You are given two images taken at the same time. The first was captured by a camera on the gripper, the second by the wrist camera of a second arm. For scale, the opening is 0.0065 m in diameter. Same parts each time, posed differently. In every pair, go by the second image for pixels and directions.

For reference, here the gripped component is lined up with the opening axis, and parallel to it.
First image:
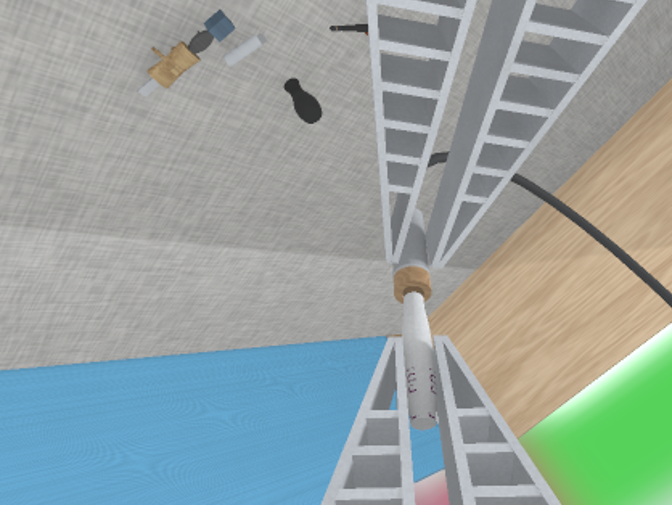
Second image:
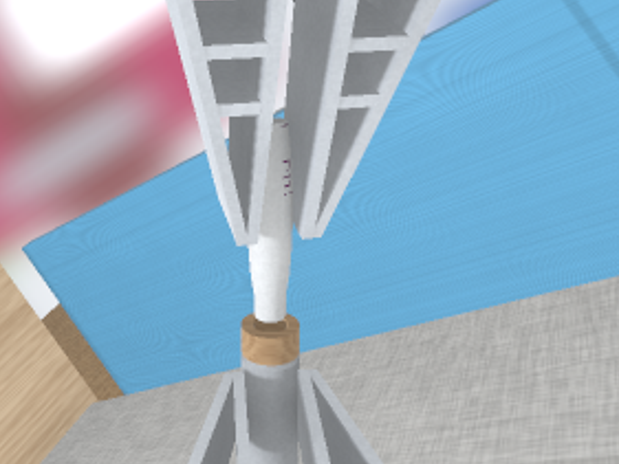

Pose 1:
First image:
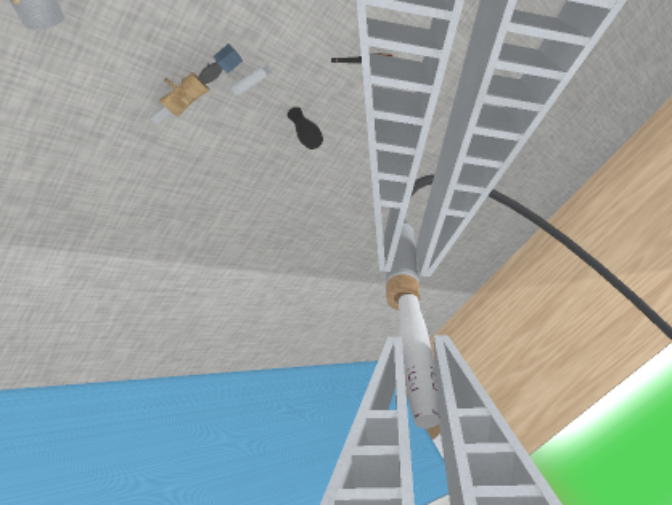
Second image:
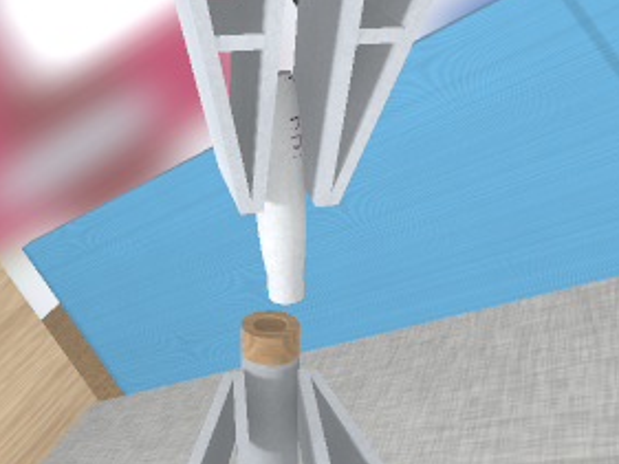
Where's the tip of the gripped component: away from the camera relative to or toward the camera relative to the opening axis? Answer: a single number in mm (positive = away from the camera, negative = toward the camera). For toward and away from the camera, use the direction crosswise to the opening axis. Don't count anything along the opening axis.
-12.1
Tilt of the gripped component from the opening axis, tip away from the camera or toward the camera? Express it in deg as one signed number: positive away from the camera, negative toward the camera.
1
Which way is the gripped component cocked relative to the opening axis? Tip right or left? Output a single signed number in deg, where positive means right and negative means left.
4
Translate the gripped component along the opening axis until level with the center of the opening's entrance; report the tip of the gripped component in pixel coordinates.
(286,356)
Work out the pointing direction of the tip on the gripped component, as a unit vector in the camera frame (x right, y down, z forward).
[0.09, 0.94, 0.32]

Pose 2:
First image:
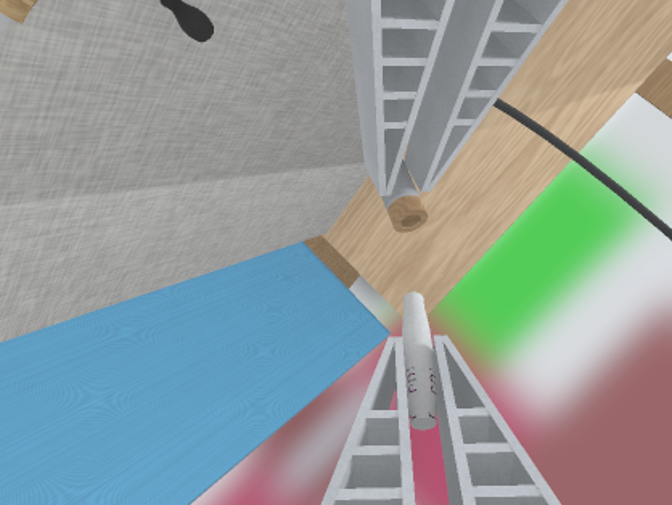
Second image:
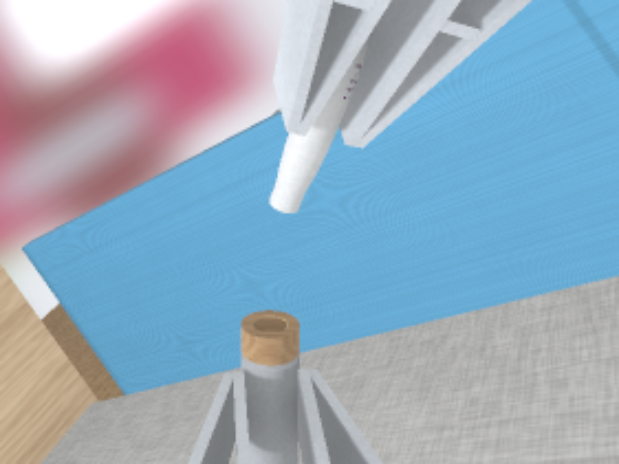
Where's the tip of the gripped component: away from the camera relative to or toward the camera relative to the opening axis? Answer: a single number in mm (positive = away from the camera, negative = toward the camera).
10.7
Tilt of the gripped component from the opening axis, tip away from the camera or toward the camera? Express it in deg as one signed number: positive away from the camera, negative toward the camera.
7
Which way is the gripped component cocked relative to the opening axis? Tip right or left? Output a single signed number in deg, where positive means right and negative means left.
-19
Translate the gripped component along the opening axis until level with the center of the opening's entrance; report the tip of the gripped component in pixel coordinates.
(283,299)
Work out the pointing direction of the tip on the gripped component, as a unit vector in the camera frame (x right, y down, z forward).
[-0.29, 0.85, 0.43]
